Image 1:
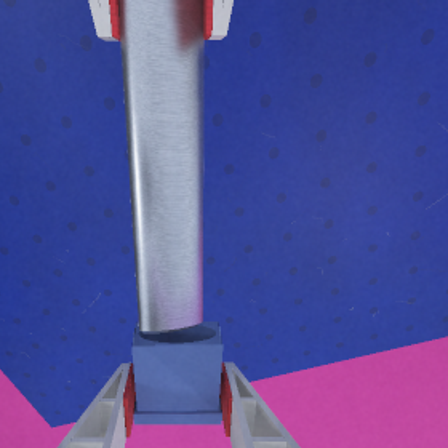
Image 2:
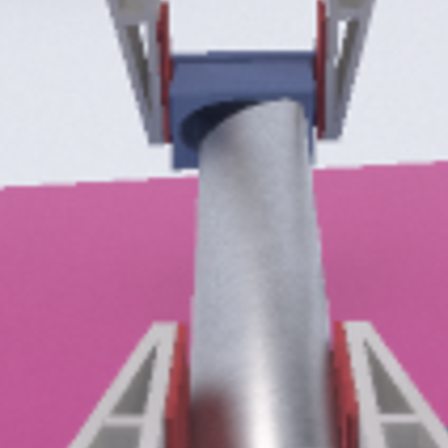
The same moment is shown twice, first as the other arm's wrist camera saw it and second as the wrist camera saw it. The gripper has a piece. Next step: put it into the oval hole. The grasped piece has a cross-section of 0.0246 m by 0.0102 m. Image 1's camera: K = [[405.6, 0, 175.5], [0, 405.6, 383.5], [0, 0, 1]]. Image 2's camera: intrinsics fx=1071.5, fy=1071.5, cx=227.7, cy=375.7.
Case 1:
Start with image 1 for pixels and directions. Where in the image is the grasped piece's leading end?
(171, 328)
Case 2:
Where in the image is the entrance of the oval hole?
(177, 333)
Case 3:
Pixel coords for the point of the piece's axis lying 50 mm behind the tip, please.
(167, 169)
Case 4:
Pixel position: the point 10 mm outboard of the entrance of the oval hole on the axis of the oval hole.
(177, 308)
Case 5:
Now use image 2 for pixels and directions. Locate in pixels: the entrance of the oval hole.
(242, 131)
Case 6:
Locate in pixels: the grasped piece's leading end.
(251, 128)
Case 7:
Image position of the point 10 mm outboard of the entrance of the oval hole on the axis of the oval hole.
(242, 143)
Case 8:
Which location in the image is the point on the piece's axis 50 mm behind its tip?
(255, 259)
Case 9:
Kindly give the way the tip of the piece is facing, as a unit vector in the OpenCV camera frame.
[0.00, -0.64, 0.76]
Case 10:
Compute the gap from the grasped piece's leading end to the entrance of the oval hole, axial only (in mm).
2.7 mm
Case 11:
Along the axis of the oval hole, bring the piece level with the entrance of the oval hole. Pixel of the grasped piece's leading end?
(251, 125)
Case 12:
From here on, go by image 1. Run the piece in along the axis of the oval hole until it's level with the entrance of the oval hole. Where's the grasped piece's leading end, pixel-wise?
(172, 334)
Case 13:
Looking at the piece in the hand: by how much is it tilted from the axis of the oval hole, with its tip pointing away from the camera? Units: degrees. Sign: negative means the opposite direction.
-12.3
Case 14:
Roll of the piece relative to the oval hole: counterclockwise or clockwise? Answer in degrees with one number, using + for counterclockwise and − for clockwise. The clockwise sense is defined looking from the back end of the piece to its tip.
25.7
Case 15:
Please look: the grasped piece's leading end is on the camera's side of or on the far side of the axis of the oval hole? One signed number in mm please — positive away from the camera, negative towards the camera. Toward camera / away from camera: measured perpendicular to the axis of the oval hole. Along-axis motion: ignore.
-1.2
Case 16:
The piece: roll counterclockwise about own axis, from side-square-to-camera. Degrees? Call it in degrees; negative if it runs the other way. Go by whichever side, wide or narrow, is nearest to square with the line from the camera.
24.6
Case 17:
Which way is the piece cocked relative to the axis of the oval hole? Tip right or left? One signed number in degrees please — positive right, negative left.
0.8
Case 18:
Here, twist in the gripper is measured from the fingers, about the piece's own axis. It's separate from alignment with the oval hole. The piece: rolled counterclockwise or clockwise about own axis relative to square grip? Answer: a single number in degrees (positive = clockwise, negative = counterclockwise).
-25.6
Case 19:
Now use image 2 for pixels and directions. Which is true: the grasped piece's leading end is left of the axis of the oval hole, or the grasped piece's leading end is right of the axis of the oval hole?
Right
